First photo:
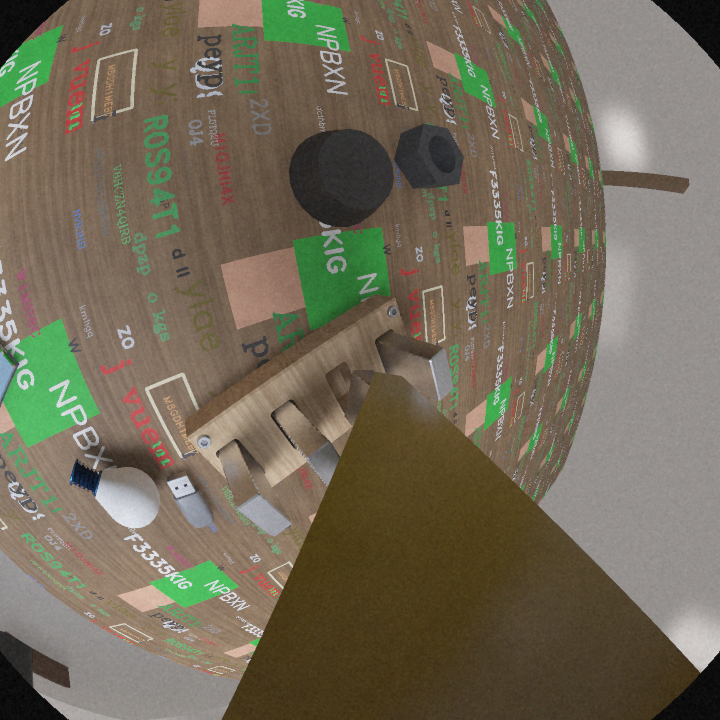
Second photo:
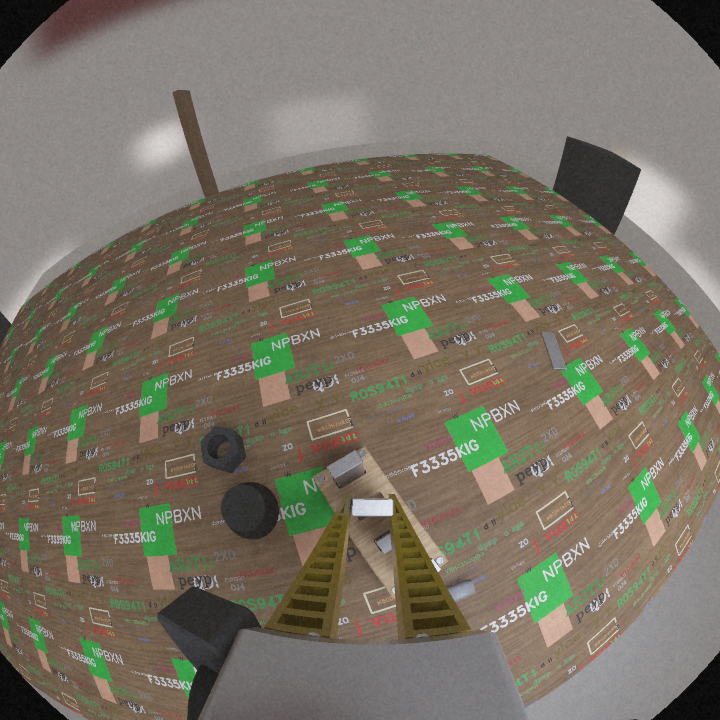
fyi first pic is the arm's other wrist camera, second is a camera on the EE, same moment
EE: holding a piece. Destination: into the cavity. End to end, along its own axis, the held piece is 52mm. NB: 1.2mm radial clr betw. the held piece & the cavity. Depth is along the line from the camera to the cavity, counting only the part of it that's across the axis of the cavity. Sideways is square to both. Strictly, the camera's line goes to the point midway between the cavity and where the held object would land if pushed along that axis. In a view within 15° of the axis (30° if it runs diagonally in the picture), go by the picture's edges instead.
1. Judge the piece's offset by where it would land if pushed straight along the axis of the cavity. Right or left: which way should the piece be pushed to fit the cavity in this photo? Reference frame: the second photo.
It should be pushed to the right.

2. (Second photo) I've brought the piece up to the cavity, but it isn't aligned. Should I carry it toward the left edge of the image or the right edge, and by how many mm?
The right edge, 1 mm

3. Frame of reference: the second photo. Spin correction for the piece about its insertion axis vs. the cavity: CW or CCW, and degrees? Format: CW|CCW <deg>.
CCW 34

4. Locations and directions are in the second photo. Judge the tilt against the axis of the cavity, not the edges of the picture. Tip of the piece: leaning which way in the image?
Left

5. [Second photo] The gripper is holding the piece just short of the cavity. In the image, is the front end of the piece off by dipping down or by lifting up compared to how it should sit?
up

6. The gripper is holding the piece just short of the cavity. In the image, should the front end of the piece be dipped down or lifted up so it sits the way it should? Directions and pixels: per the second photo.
down
